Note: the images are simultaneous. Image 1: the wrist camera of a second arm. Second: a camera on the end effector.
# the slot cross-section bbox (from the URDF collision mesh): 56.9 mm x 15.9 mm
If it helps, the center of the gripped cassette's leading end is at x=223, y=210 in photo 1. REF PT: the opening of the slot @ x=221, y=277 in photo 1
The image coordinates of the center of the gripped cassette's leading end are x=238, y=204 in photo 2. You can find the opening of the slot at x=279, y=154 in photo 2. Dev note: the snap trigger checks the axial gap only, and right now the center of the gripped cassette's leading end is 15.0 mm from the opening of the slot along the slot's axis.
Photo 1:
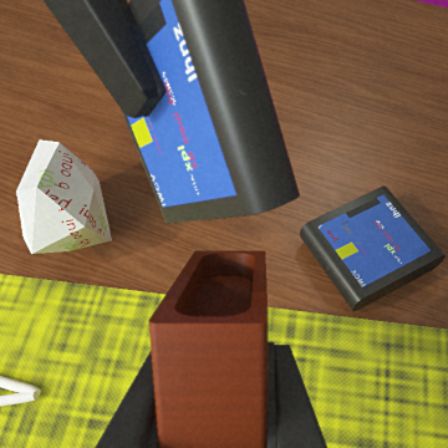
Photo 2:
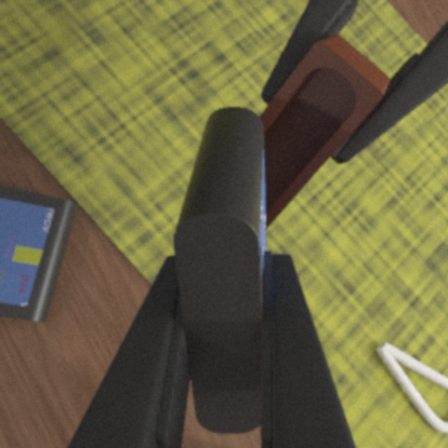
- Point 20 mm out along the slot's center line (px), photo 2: x=259, y=175

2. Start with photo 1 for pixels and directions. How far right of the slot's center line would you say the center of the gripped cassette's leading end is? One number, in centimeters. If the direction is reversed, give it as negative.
0.1

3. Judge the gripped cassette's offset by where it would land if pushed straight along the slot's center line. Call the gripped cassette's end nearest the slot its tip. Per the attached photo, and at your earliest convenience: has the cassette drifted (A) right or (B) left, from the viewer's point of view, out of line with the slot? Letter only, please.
A
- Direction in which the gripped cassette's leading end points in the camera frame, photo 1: [0.31, 0.89, 0.33]
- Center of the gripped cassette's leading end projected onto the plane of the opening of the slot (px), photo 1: x=224, y=264
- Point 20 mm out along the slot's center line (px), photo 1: x=219, y=196
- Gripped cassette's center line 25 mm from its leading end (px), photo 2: x=232, y=260
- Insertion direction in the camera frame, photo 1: [0.00, 0.95, 0.31]
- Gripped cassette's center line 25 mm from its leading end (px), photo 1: x=190, y=115
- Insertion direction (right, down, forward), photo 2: [0.25, -0.34, 0.91]

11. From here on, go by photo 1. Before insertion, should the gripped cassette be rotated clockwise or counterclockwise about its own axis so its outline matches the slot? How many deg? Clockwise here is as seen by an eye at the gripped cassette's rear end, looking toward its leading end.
37° clockwise
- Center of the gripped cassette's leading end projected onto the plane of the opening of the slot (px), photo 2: x=254, y=186

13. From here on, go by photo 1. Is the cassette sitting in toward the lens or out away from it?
out

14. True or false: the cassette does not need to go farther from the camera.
True
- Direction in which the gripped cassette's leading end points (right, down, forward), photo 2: [-0.01, -0.50, 0.87]

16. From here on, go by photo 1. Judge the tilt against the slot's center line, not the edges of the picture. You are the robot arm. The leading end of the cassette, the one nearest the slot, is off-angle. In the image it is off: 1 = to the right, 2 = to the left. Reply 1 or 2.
1

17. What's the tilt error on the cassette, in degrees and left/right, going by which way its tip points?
18° right
